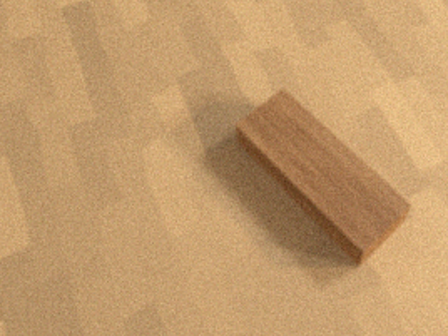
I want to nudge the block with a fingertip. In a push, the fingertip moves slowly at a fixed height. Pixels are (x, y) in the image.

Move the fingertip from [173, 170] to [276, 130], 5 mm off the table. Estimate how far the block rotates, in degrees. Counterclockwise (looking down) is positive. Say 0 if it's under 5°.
-28
